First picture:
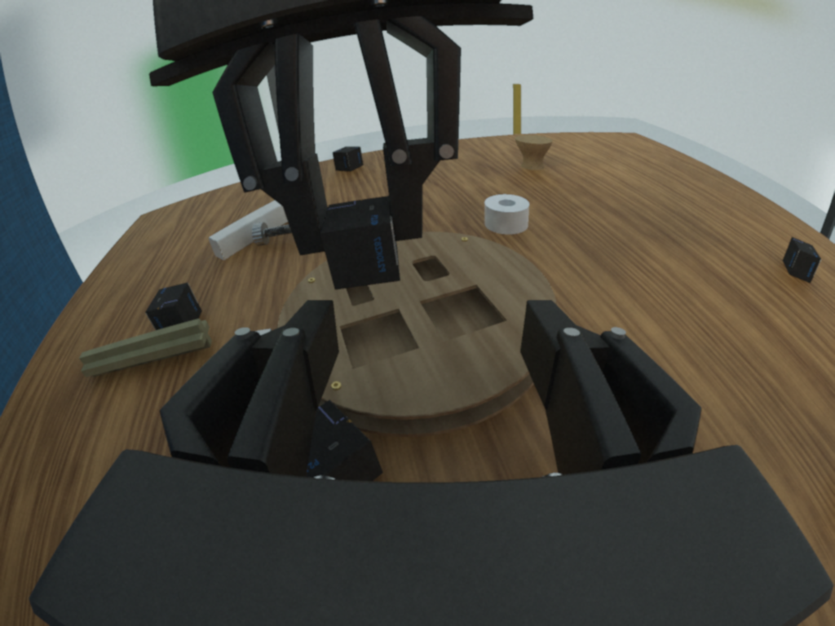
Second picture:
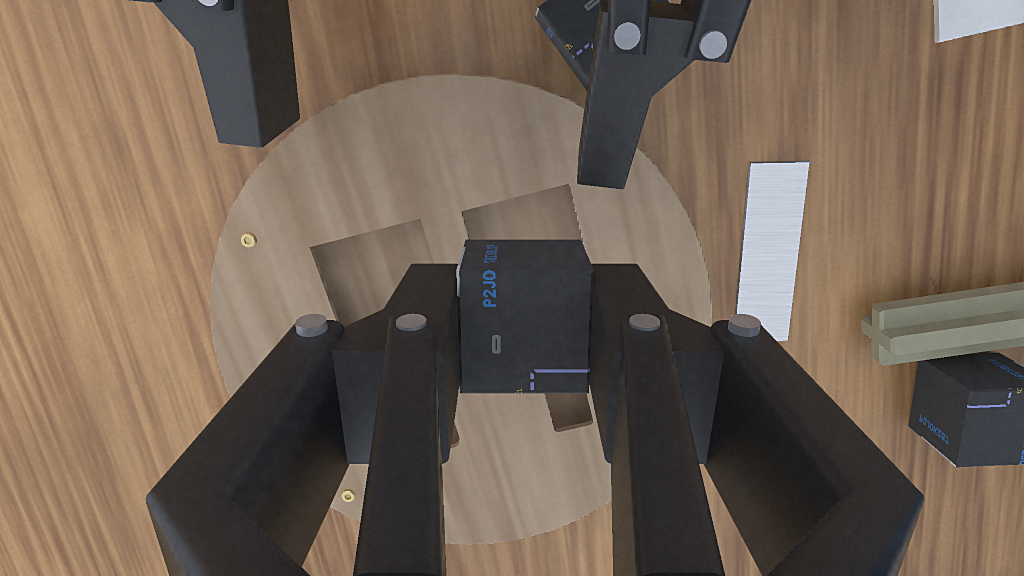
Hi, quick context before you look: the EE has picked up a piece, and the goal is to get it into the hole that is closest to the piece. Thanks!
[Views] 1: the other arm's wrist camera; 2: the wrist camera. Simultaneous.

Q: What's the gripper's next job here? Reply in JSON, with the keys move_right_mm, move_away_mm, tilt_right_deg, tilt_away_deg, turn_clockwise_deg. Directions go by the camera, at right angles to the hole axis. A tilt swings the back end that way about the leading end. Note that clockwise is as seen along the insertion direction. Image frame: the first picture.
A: {"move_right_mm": -2.2, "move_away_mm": -0.5, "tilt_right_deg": 0, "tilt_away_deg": 0, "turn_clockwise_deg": -14}
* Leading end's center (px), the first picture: [368, 268]
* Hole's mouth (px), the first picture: [377, 336]
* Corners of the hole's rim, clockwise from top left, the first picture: [339, 326], [398, 308], [419, 348], [352, 369]
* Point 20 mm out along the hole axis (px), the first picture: [369, 302]
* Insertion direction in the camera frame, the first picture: [0.08, 0.77, 0.64]
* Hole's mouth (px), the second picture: [528, 250]
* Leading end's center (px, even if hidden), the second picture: [522, 293]
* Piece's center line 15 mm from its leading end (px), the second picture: [523, 316]
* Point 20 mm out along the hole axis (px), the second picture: [530, 270]
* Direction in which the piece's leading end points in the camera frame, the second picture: [0.00, -0.30, 0.95]
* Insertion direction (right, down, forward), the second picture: [0.00, -0.30, 0.95]
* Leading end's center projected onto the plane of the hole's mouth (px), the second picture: [520, 252]
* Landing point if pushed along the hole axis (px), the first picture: [381, 334]
